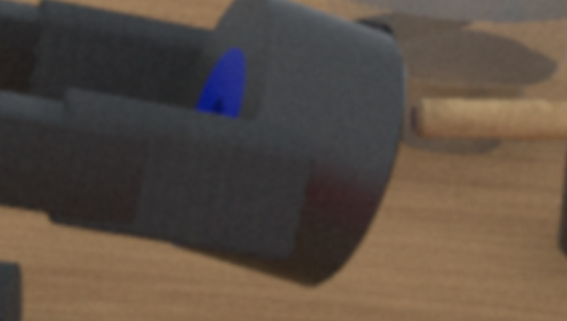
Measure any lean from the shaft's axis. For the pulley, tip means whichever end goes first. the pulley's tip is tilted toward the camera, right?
no
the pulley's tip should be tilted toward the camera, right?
yes
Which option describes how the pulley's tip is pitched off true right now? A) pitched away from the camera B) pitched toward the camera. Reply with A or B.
A
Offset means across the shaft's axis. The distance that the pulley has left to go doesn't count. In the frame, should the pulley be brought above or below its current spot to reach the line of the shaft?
Above
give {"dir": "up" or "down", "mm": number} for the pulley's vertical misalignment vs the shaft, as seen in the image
{"dir": "down", "mm": 6}
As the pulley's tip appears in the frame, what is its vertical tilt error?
Tip tilted down
